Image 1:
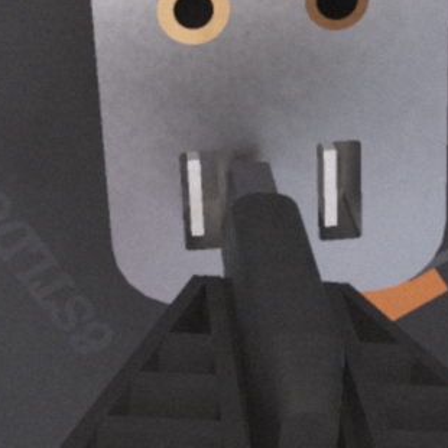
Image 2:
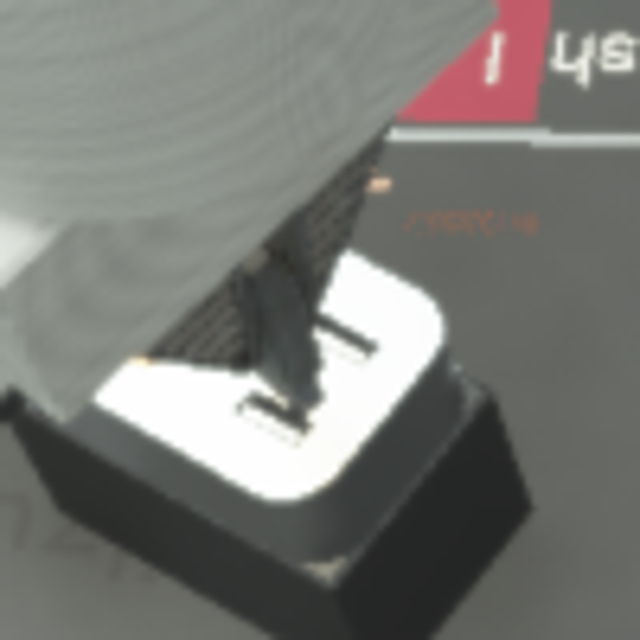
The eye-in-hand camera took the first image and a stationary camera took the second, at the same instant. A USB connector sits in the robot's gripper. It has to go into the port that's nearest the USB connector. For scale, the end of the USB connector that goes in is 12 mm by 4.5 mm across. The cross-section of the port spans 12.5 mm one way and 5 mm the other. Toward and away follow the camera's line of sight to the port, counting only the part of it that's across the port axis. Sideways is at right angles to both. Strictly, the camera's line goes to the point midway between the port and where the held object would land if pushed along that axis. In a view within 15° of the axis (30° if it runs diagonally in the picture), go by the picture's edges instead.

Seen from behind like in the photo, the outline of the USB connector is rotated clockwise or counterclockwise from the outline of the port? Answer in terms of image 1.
clockwise

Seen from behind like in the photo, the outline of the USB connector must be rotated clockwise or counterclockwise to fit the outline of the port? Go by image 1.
counterclockwise

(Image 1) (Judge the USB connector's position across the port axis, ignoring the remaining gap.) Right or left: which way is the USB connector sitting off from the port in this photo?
right
